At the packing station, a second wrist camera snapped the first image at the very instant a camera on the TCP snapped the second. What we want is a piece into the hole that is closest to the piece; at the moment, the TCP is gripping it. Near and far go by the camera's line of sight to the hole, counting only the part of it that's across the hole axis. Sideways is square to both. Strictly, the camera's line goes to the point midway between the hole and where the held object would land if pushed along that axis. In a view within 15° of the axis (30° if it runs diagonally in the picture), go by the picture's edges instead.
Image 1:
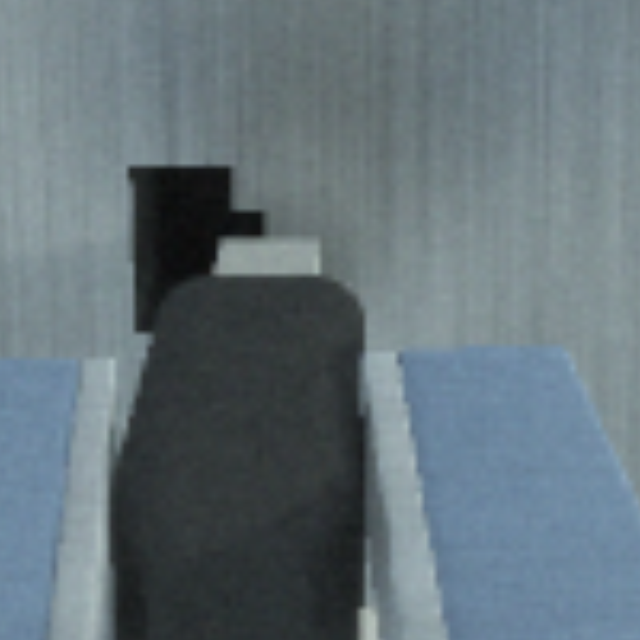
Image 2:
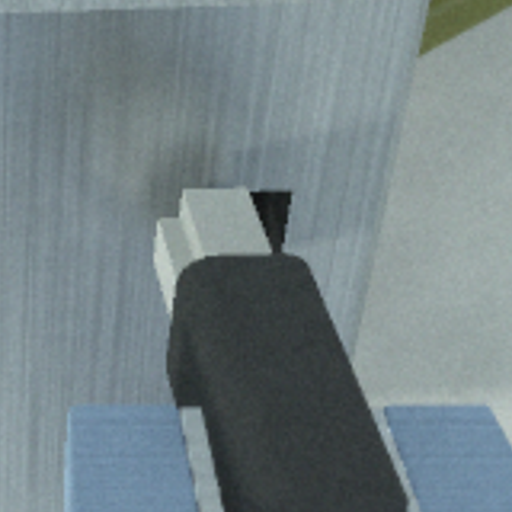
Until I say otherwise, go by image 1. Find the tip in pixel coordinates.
[272, 321]
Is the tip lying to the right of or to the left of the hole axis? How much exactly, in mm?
right, 7.1 mm
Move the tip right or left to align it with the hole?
left
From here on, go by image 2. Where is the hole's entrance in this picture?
[252, 241]
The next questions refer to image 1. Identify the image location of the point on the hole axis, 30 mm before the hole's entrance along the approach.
[133, 408]
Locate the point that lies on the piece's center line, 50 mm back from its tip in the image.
[232, 611]
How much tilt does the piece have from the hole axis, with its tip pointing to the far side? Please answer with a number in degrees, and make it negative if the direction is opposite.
2.7
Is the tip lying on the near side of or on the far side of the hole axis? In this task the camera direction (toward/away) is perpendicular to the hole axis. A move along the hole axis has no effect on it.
far side
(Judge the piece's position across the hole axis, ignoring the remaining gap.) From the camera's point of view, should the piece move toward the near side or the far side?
Toward the near side.
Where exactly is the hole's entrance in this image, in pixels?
[183, 250]
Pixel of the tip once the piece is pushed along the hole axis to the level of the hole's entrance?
[277, 298]
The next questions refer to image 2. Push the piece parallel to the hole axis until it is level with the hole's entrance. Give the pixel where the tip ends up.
[198, 215]
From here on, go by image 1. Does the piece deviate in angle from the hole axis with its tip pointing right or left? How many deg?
left, 1.1 degrees
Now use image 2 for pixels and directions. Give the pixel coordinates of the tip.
[207, 236]
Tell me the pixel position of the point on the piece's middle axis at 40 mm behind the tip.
[294, 491]
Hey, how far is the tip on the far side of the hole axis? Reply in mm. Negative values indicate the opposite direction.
-6.1
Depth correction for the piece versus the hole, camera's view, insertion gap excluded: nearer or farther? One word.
farther
